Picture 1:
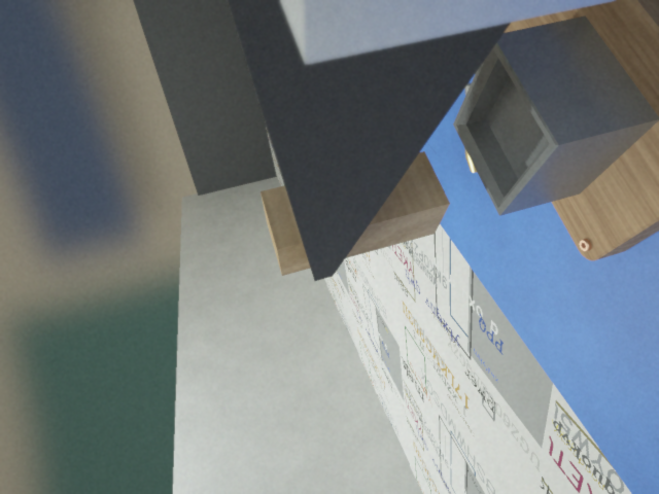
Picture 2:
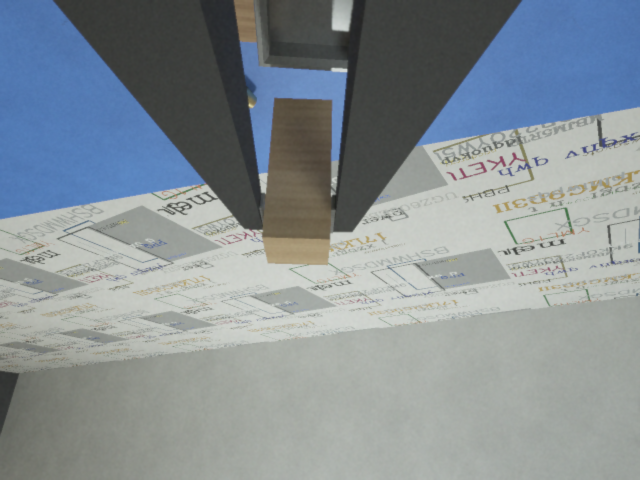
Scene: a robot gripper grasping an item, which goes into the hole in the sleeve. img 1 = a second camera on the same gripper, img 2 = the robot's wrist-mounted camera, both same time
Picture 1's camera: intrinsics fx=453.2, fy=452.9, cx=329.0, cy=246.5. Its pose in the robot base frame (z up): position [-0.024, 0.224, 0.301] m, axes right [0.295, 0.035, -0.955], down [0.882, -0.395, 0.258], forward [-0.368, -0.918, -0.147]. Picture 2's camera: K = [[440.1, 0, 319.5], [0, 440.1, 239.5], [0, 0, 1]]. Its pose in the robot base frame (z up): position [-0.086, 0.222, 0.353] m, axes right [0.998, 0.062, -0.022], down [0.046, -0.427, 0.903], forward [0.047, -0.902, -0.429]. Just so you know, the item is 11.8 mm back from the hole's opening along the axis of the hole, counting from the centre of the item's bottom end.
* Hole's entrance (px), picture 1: x=495, y=132
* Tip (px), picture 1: x=429, y=193
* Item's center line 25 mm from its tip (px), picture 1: x=359, y=212
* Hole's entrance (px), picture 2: x=310, y=28
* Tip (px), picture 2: x=303, y=118
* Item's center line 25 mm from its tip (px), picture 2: x=300, y=174
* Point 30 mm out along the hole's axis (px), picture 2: x=306, y=98
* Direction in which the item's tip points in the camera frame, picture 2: [0.02, -0.90, 0.43]
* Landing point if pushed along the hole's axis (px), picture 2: x=304, y=94
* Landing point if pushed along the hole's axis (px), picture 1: x=461, y=185

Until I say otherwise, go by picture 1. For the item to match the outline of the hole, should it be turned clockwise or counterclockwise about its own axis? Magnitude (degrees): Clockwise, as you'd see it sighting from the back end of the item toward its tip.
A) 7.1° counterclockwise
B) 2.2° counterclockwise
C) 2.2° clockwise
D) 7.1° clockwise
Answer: C

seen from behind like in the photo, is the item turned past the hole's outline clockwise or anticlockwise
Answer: anticlockwise

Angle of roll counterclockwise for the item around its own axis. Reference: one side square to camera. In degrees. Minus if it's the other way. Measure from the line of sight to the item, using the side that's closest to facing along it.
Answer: 27.4

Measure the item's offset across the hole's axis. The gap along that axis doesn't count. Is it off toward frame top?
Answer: No

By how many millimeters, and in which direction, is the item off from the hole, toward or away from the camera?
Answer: 26.7 mm away from the camera

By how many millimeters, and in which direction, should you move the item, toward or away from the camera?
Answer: 26.7 mm toward the camera
